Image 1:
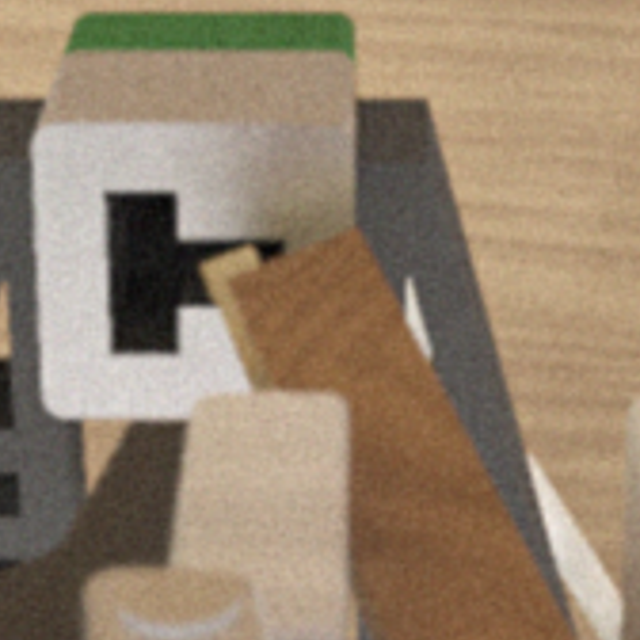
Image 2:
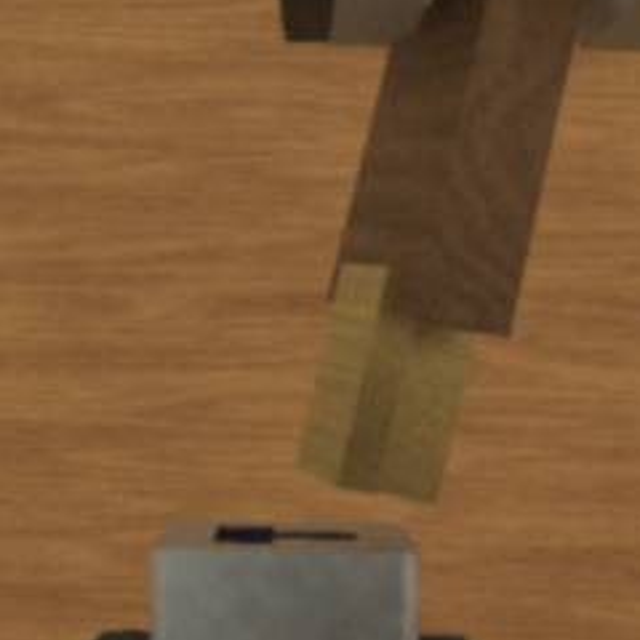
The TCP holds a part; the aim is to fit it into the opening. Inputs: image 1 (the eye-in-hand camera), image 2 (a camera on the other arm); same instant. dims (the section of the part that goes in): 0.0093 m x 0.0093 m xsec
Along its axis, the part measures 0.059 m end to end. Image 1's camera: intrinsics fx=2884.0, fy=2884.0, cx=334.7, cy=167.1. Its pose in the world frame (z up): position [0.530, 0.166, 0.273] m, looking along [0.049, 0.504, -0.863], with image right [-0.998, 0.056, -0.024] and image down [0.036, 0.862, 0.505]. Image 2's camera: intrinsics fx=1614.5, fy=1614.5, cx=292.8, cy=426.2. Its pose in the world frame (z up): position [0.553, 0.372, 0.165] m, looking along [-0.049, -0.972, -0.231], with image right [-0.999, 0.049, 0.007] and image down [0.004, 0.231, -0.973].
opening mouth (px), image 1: (195, 273)
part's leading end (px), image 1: (301, 301)
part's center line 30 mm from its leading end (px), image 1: (414, 536)
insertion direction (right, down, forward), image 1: [0.01, -0.34, 0.94]
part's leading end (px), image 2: (372, 488)
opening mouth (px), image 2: (286, 535)
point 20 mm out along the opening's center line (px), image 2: (291, 266)
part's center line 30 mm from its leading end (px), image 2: (465, 92)
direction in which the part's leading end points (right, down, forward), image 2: [-0.23, 0.97, 0.05]
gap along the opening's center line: 3.6 mm
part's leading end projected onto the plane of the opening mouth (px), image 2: (371, 537)
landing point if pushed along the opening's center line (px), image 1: (303, 277)
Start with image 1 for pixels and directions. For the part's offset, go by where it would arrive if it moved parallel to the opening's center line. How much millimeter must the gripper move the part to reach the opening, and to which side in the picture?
6.3 mm to the left
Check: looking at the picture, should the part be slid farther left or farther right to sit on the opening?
Farther left
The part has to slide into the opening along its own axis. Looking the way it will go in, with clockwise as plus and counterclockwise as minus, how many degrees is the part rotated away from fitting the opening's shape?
-19°
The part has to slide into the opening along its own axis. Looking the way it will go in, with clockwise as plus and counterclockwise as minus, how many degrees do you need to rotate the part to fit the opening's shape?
+19°
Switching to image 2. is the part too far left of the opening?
no
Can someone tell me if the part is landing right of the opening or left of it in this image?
It's landing right of it.
